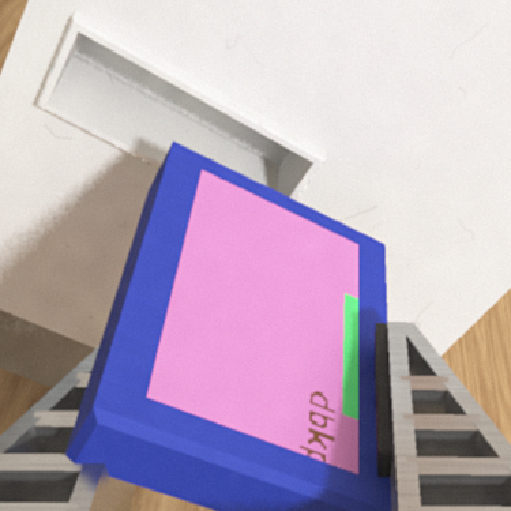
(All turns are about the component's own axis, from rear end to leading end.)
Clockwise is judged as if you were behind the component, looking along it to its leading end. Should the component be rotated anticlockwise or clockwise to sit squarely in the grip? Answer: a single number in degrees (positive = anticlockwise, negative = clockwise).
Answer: 30
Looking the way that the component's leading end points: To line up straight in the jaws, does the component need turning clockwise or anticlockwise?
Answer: Anticlockwise
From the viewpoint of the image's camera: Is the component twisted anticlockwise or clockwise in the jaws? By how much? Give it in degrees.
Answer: Clockwise, 30°
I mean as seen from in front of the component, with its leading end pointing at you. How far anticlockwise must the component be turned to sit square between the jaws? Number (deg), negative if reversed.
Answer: -30
